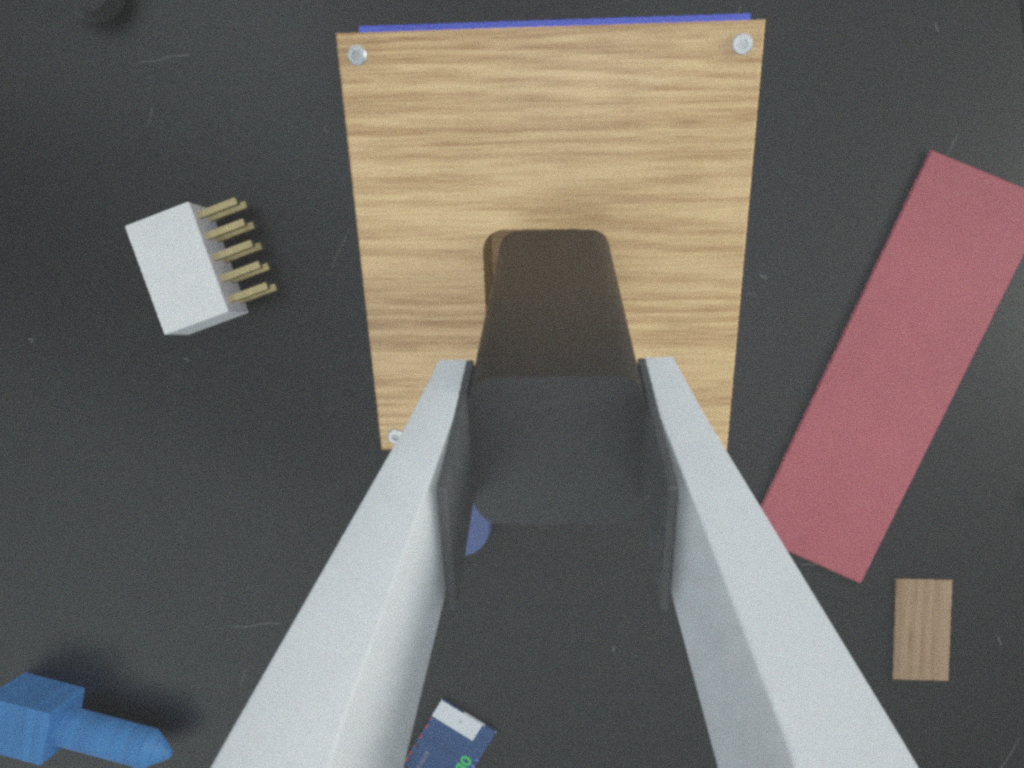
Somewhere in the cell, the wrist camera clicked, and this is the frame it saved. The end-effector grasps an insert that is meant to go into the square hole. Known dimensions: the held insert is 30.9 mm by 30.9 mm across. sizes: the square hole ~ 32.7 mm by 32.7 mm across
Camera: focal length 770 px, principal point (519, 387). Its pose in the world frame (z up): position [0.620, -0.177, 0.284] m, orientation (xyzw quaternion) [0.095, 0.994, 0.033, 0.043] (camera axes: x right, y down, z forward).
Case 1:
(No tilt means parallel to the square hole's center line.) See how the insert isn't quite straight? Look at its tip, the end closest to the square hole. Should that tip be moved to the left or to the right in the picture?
Right

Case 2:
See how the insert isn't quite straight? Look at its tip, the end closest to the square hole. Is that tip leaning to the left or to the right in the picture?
Left

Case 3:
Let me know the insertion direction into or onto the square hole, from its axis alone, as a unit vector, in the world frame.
[-0.06, -0.32, -0.94]

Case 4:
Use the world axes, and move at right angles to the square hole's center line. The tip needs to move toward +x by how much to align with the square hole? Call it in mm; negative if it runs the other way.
4.3

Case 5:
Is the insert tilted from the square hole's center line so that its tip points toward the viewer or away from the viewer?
toward

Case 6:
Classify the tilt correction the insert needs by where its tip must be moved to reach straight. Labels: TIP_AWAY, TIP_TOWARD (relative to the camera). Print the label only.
TIP_AWAY

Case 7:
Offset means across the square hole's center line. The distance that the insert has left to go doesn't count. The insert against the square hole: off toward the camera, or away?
toward the camera

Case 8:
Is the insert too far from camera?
No

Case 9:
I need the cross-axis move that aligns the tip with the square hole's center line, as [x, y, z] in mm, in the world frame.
[4.3, 0.2, -0.4]

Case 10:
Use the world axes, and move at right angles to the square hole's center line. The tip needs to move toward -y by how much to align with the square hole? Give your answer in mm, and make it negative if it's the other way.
-0.2

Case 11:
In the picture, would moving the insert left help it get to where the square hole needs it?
Yes
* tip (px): (554, 283)
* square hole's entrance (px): (540, 285)
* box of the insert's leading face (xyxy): [498, 229, 609, 333]
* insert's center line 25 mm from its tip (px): (554, 314)
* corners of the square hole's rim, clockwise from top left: (481, 229), (597, 228), (596, 338), (486, 338)
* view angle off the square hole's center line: 16°
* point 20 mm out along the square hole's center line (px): (536, 306)
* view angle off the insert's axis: 19°
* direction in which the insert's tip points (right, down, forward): [0.04, -0.45, 0.89]
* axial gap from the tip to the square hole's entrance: 1.5 mm
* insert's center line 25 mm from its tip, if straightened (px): (551, 309)
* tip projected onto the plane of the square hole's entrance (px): (554, 281)
